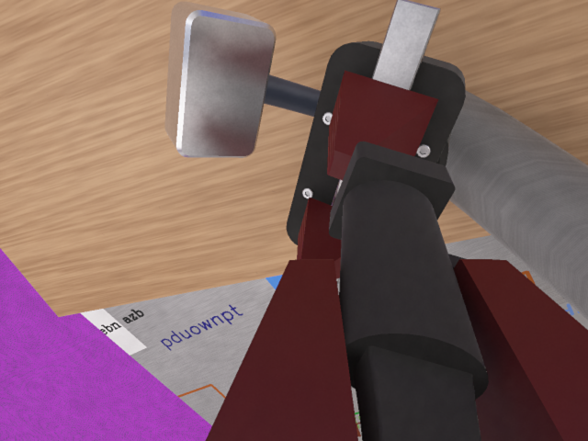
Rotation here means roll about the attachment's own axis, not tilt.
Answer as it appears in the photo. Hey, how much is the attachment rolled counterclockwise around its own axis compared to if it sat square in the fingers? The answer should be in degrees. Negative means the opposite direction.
-15

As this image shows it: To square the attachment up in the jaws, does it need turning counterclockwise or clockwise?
Counterclockwise

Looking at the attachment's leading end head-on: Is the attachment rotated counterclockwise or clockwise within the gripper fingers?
Counterclockwise
